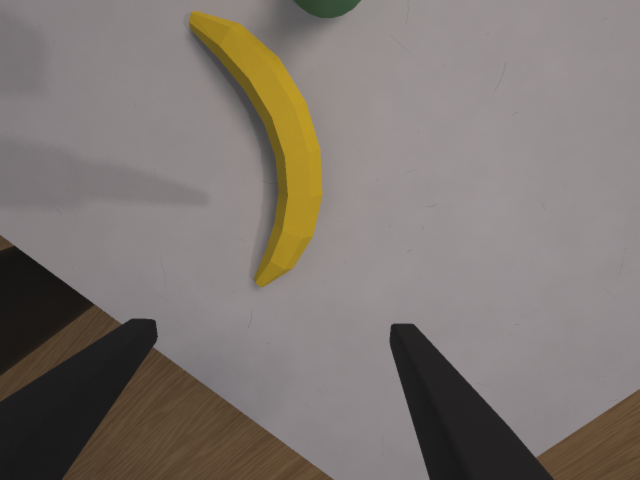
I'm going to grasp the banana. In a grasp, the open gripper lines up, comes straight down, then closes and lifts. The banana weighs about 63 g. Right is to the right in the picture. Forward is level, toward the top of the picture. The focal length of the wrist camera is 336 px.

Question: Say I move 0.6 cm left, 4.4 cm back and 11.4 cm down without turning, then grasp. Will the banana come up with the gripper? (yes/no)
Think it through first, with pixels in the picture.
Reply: Open fingertips: (235, 292) and (341, 294)
Their height above the table: 1.5 cm
Way in: clear.
Between the pads: nothing. They close 0.6 cm short of it.
Answer: no
